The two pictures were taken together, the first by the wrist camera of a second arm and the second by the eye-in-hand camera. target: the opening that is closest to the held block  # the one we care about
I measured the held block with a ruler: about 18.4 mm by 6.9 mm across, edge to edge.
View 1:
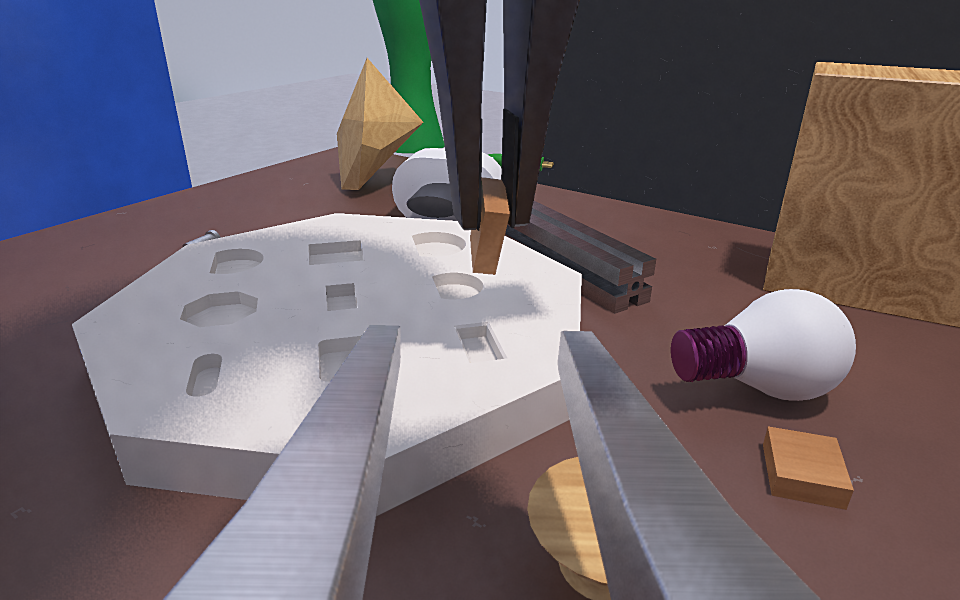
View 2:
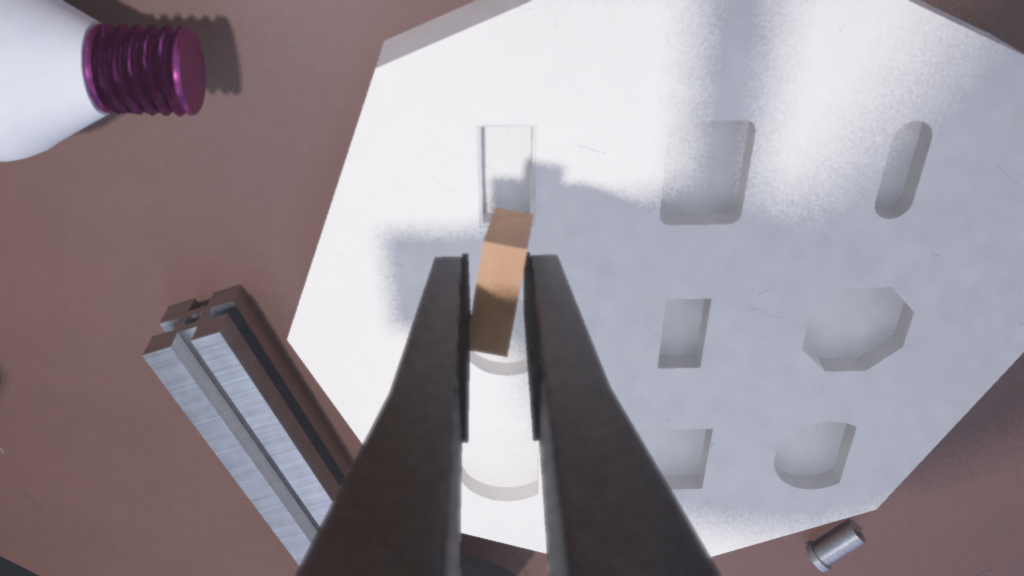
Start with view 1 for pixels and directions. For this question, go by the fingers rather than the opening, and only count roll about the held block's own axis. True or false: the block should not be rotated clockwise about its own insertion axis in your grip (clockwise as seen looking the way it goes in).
True
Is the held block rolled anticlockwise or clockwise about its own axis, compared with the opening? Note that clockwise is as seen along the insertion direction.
Clockwise
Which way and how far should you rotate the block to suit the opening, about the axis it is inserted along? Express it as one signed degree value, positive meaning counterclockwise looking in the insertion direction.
+9°
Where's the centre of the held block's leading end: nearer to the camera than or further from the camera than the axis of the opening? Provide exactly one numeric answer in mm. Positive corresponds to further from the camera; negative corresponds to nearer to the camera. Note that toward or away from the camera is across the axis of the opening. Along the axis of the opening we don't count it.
1.9
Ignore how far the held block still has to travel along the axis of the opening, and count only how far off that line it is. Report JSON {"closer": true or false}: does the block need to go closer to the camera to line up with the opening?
{"closer": true}
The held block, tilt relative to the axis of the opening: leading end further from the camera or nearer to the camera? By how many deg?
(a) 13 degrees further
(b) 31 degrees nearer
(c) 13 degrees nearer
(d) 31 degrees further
a
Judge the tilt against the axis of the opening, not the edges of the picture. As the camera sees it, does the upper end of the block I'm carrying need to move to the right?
No
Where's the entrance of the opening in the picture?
(479, 341)
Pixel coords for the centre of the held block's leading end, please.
(482, 255)
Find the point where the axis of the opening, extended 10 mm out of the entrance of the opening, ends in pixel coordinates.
(479, 314)
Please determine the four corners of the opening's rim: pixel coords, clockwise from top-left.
(456, 326), (486, 323), (504, 357), (471, 361)
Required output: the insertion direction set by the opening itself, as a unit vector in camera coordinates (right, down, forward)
[-0.01, 0.89, 0.46]
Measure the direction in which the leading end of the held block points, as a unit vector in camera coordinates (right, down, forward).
[-0.17, 0.75, 0.64]
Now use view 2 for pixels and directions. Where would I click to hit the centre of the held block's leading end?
(506, 259)
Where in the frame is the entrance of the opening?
(506, 177)
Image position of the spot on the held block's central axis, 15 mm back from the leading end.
(499, 287)
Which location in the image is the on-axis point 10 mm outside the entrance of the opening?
(508, 200)
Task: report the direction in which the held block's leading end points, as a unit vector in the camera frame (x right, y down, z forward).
[0.07, -0.34, 0.94]
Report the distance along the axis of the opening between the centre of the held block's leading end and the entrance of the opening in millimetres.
29.6 mm
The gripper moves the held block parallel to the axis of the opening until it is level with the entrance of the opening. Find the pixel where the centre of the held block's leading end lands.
(502, 185)
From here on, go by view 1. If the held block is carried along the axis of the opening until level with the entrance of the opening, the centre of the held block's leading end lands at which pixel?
(481, 338)
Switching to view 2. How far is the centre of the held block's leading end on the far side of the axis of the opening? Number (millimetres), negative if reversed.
1.7
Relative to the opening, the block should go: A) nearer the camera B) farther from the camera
A
